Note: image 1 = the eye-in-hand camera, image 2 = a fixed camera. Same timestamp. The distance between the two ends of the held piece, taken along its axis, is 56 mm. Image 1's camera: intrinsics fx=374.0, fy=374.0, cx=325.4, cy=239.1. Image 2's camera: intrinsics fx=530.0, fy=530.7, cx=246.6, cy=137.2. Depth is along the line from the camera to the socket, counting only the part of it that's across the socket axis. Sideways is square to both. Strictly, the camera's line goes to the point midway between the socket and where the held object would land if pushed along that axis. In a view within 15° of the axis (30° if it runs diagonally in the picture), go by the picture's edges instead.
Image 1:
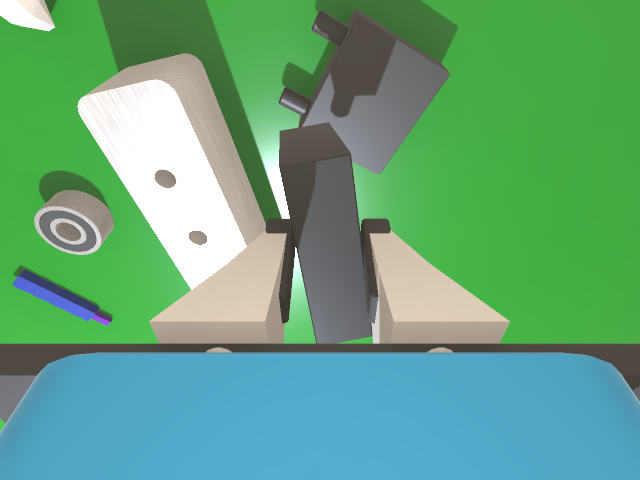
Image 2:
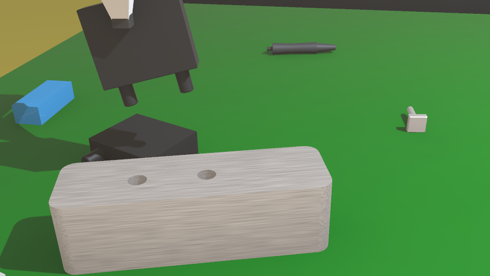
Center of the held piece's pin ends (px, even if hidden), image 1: (314, 190)
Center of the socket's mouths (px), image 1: (182, 210)
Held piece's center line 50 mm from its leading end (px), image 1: (329, 251)
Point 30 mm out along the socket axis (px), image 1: (159, 255)
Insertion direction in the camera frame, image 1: [0.00, -0.63, 0.77]
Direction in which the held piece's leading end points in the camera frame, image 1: [-0.11, -0.44, 0.89]
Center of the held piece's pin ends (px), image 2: (159, 97)
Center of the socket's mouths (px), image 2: (172, 177)
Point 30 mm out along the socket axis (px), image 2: (166, 119)
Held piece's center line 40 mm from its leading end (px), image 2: (137, 27)
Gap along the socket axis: 14.4 mm
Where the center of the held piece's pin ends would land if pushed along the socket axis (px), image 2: (161, 121)
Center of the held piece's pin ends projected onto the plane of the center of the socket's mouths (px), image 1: (315, 171)
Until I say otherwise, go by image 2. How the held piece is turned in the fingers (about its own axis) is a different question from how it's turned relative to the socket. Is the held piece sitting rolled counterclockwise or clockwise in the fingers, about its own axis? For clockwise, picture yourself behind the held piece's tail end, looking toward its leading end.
Counterclockwise
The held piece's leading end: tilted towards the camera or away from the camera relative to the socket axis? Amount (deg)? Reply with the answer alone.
Towards, 10 degrees
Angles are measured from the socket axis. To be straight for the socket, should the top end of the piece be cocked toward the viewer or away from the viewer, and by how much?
Toward the viewer, 10°
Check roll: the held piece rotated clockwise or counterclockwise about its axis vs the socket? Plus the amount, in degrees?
Clockwise, 4 degrees
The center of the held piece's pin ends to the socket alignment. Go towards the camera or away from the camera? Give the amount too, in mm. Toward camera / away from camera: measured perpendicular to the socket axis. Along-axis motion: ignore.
Towards, 62.1 mm
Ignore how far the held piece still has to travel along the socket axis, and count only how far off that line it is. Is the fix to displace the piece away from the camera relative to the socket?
No
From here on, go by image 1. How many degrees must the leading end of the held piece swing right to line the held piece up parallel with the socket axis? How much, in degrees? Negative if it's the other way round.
1
